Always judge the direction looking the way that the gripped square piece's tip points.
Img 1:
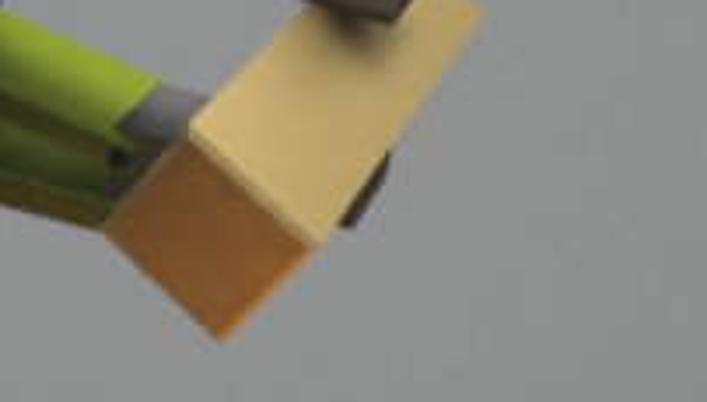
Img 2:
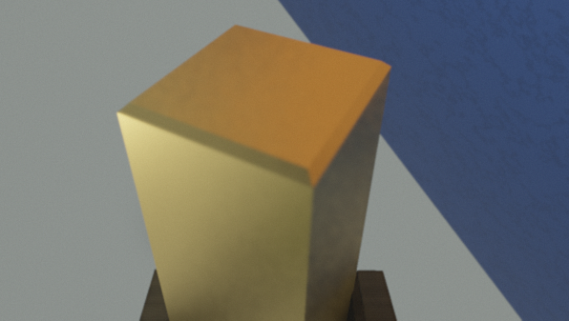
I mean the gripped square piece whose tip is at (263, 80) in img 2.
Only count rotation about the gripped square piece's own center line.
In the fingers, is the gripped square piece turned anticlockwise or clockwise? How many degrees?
29° anticlockwise
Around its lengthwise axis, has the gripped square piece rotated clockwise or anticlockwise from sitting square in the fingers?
Anticlockwise
